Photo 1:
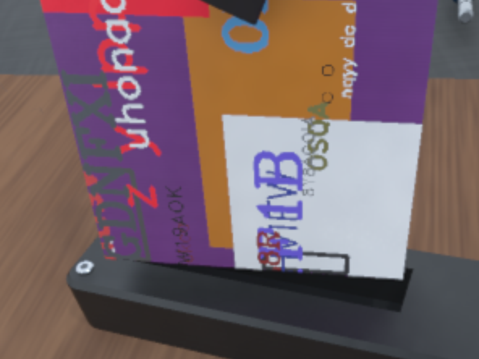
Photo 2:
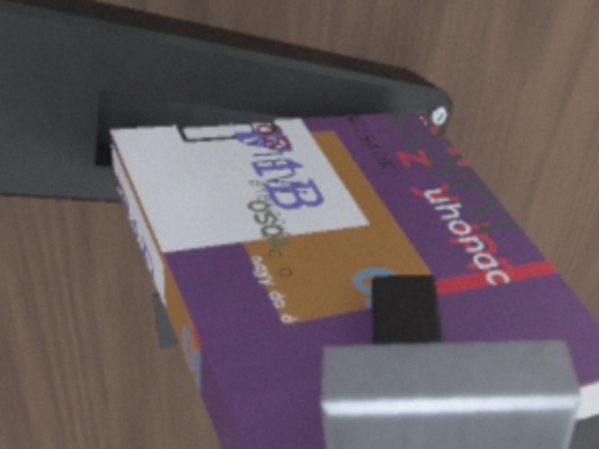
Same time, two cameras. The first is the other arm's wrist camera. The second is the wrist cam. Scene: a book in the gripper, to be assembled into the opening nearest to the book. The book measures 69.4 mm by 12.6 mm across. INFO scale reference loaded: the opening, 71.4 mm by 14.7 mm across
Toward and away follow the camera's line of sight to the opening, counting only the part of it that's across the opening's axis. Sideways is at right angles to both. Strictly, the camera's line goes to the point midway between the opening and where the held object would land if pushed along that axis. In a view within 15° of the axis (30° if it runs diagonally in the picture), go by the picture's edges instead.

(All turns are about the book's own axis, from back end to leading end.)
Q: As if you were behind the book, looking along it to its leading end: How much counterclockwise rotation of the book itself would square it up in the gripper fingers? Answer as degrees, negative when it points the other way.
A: +9.4
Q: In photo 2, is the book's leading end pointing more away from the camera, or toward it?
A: away
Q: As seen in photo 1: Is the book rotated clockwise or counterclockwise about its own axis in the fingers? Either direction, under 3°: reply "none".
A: clockwise
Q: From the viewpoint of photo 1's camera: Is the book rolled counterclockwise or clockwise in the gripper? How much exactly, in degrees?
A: clockwise, 9.4°
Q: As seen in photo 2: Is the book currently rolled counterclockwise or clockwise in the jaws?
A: clockwise
